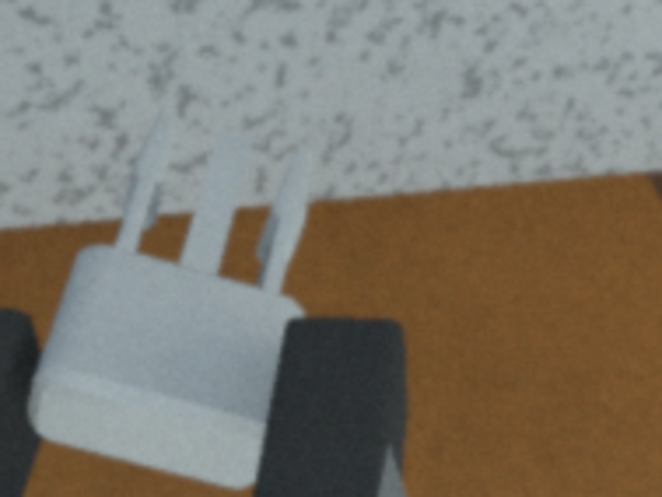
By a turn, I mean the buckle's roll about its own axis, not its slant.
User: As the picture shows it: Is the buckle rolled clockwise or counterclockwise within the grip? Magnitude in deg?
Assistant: 19 degrees clockwise
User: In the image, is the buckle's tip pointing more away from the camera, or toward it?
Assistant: Away
